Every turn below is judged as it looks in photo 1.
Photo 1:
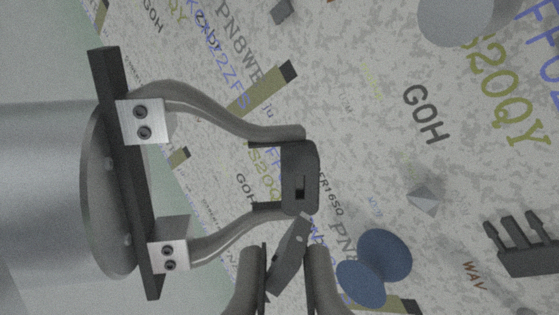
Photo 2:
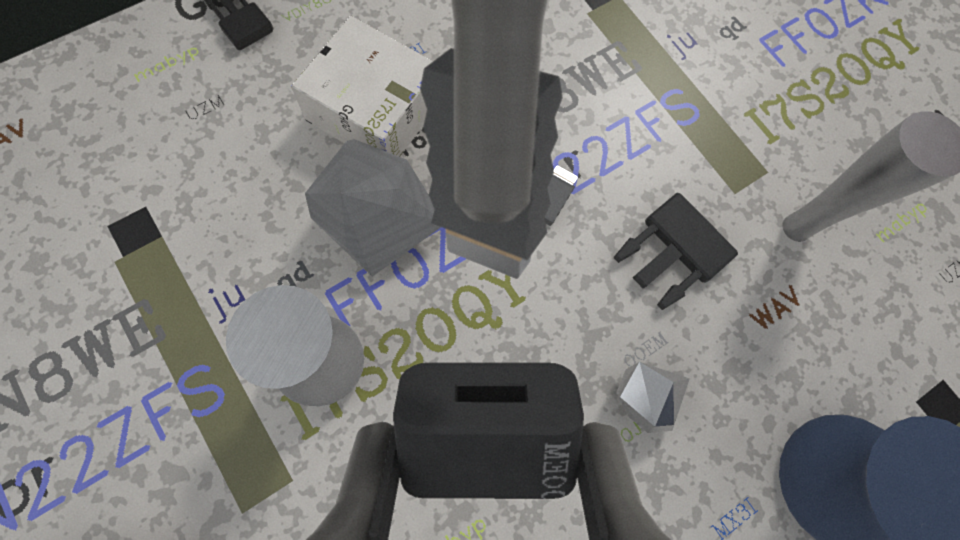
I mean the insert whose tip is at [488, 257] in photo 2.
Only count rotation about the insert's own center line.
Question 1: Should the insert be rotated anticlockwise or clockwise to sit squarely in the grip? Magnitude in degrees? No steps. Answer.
anticlockwise, 29 degrees

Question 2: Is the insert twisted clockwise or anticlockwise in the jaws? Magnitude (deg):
clockwise, 29 degrees

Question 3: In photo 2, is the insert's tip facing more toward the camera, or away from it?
away
